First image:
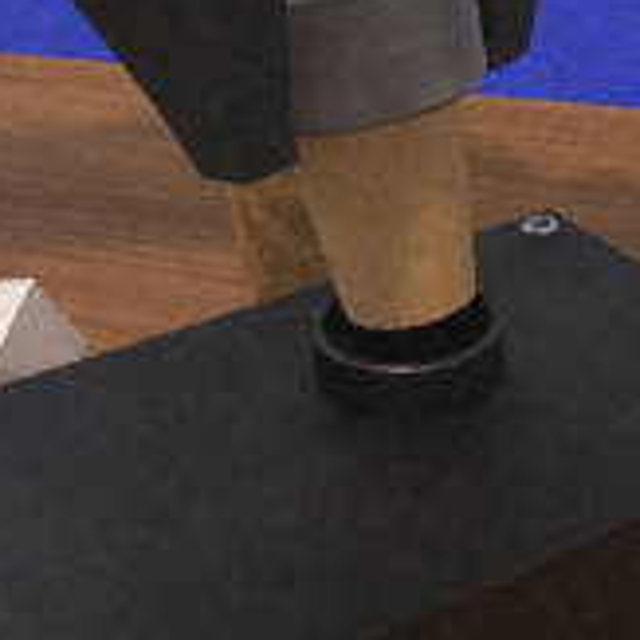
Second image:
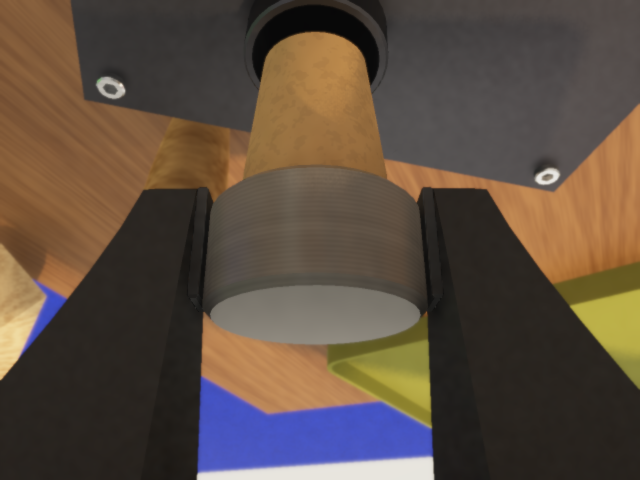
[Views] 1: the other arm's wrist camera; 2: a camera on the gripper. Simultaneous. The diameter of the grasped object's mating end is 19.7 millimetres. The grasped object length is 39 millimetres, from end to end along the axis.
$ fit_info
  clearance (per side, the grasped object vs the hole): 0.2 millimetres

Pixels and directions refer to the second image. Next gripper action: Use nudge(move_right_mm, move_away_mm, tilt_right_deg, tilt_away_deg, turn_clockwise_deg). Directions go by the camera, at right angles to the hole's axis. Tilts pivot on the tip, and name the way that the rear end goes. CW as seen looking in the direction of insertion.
nudge(0.0, 0.8, -3, -10, 0)
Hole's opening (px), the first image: (407, 317)
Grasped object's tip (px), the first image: (410, 298)
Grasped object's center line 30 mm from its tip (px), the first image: (358, 52)
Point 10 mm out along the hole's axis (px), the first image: (402, 242)
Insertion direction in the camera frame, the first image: [0.01, 0.93, 0.38]
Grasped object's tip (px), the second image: (314, 70)
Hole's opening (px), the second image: (315, 62)
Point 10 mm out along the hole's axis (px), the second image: (313, 106)
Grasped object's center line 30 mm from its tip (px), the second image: (315, 250)
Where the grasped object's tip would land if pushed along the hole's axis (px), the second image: (315, 58)
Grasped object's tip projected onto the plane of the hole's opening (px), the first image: (412, 320)
